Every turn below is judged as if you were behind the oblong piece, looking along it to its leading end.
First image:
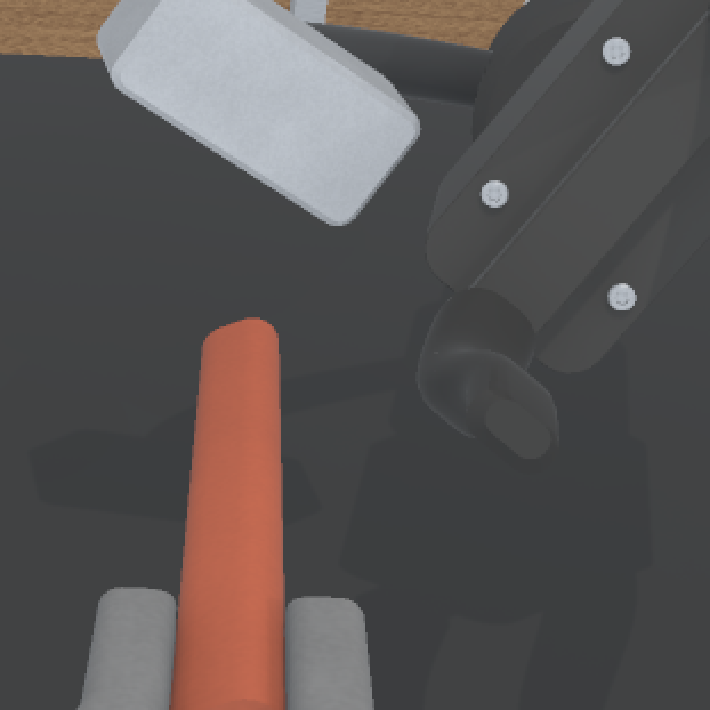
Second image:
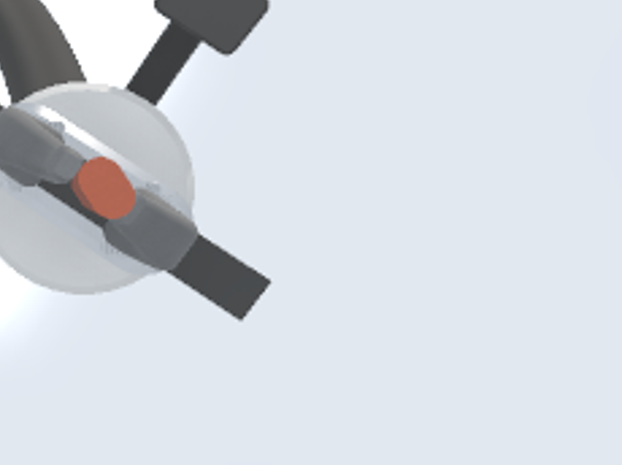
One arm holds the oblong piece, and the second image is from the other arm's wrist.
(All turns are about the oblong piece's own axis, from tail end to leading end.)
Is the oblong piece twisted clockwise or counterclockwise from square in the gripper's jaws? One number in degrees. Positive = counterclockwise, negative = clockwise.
23.5
